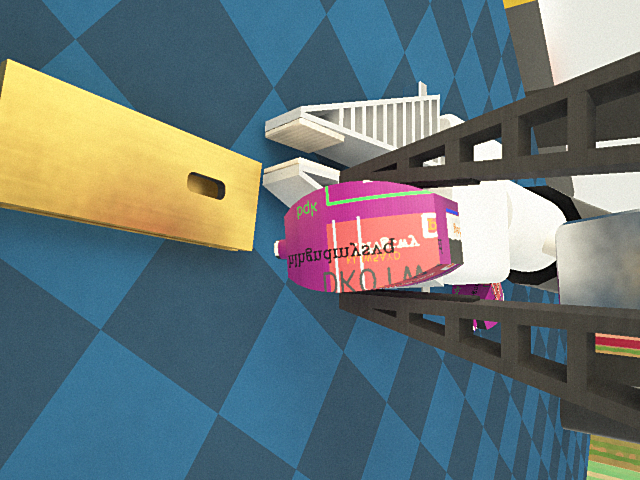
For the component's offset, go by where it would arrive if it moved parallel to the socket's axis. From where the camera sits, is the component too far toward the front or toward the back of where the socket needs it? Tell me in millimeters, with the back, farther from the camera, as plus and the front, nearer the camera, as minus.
+11.0 mm

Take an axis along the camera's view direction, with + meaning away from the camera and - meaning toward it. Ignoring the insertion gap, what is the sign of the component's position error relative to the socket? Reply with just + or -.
+

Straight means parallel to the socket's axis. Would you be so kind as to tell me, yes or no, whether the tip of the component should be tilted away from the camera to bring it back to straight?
Yes

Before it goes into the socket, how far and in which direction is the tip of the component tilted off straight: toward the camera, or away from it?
6° toward the camera

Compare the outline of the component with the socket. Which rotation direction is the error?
Counterclockwise

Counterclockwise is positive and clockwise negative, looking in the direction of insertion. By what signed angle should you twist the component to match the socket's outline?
-7°

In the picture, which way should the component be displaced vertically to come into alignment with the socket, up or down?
Up

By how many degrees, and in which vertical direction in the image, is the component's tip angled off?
6° down

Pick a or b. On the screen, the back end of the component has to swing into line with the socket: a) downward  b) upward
a

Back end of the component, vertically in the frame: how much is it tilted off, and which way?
6°, up

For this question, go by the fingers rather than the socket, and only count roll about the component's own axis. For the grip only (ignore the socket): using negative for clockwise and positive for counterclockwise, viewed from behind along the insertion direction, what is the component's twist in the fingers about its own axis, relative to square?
-2°
